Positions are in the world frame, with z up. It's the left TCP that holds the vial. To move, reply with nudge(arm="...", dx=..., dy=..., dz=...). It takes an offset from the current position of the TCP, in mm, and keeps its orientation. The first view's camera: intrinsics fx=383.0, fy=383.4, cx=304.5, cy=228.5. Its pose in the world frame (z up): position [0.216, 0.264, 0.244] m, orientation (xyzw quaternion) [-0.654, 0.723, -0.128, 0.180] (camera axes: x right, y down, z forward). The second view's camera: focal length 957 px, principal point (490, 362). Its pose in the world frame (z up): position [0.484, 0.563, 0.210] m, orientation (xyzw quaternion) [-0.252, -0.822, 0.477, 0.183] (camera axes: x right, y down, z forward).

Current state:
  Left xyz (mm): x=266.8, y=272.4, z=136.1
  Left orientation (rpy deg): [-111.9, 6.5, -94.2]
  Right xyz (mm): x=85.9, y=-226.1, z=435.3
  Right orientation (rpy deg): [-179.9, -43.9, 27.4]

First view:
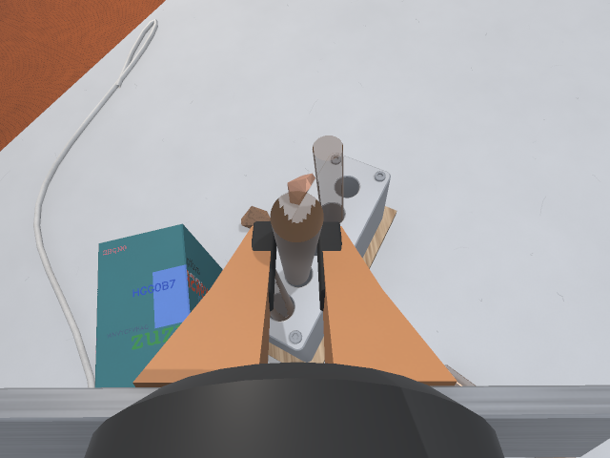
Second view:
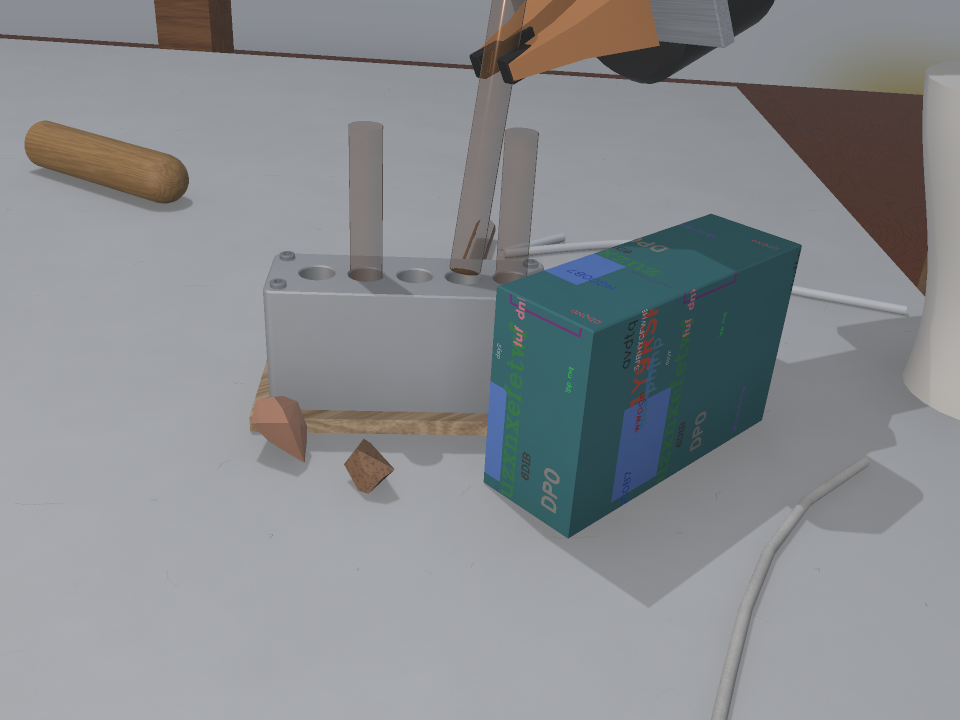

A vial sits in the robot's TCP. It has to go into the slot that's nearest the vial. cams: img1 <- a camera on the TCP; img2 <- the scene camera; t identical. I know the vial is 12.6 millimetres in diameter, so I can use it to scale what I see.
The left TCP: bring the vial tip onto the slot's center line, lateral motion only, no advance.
nudge(arm="left", dx=0.1, dy=-0.7, dz=0.0)
